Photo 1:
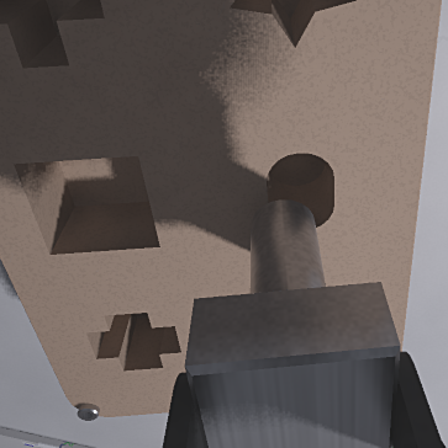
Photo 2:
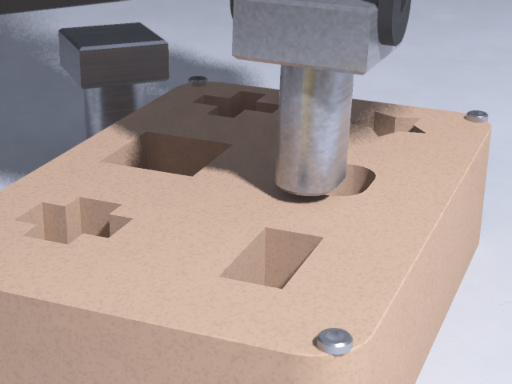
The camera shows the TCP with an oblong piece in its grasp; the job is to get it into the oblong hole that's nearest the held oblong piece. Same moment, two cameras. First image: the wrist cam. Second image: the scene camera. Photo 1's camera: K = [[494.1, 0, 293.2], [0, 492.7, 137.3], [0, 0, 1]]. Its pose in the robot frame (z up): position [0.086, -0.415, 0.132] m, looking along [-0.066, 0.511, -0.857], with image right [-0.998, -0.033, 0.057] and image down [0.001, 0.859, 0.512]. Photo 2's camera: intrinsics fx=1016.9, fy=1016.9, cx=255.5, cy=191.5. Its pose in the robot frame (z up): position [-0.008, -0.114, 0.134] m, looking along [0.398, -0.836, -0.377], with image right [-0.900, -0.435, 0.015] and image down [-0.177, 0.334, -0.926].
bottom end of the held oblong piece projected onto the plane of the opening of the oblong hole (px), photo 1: (283, 228)
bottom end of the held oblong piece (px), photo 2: (310, 181)
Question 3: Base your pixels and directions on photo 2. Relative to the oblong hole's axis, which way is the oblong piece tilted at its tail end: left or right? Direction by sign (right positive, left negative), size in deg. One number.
1
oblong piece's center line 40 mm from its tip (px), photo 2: (320, 22)
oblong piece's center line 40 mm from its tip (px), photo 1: (295, 384)
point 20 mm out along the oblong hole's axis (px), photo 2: (344, 105)
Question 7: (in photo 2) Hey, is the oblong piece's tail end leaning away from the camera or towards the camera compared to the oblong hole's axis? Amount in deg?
away, 2°
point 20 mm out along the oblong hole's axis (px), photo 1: (308, 253)
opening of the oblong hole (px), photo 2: (341, 179)
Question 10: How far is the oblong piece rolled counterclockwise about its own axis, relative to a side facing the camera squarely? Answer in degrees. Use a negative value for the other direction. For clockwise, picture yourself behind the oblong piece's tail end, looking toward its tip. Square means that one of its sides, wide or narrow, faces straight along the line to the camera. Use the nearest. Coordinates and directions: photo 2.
-17
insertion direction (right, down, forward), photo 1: [-0.06, -0.51, 0.86]
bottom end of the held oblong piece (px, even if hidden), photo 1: (283, 235)
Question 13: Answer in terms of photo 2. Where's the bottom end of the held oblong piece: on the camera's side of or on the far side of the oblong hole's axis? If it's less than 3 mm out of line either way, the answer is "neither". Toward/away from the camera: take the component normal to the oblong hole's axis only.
camera's side
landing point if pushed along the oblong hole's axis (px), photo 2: (310, 190)
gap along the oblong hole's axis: 2.4 mm
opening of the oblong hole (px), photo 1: (301, 194)
